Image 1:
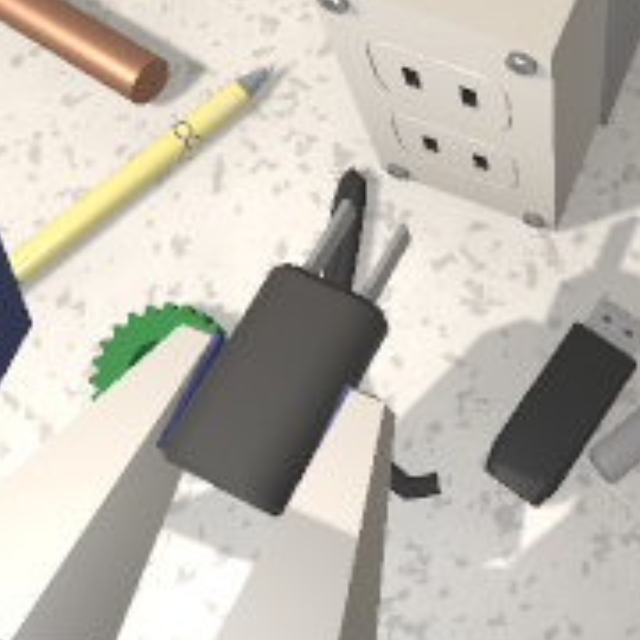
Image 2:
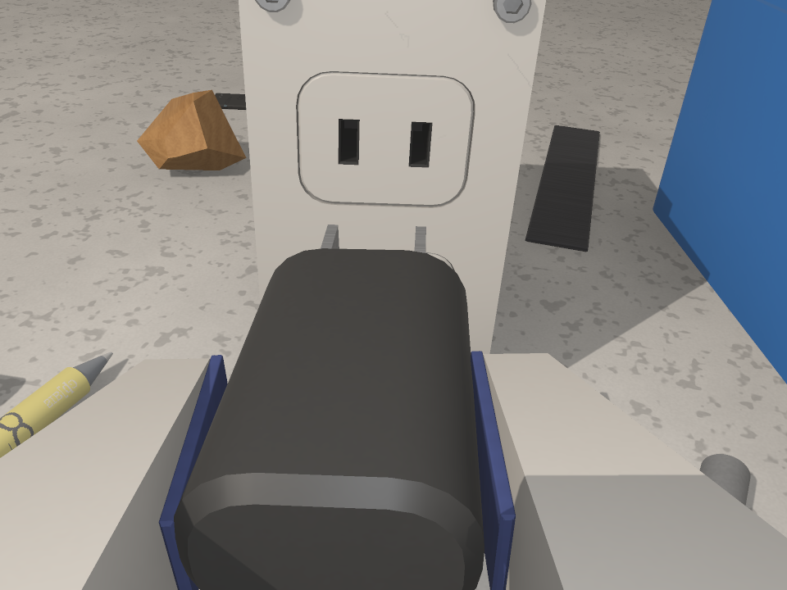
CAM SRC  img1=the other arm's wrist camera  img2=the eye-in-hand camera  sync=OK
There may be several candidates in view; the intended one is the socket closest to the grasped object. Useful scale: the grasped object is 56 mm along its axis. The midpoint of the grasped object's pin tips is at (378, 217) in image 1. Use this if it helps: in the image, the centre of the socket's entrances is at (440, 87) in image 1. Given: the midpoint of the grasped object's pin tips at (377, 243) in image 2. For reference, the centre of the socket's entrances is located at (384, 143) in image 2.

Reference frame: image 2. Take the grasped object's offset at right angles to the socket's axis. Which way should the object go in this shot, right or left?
It should go right.

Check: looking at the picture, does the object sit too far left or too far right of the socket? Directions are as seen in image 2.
Too far left

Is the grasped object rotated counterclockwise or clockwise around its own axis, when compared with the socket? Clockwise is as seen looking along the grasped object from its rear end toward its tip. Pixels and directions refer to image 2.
counterclockwise

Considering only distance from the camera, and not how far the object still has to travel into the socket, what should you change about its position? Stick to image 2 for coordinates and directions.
Move it closer to the camera

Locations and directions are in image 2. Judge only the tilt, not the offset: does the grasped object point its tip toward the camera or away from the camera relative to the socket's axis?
away

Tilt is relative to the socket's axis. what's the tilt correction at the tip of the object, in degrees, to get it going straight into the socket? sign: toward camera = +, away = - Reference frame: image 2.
+3°

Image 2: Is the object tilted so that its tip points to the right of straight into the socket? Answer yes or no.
yes

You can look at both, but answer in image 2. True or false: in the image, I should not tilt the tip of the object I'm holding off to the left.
False

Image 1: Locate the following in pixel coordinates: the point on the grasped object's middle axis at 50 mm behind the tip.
(239, 455)

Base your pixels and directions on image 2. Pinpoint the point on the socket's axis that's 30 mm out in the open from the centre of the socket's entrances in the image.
(386, 224)

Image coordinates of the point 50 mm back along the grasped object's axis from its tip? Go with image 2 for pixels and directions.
(335, 508)

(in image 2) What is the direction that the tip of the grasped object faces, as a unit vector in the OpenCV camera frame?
[0.05, -0.52, 0.85]

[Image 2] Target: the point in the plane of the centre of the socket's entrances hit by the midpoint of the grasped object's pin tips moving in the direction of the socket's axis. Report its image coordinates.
(377, 163)

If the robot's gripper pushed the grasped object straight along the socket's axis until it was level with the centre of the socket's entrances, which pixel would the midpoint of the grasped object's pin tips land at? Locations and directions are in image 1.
(437, 94)
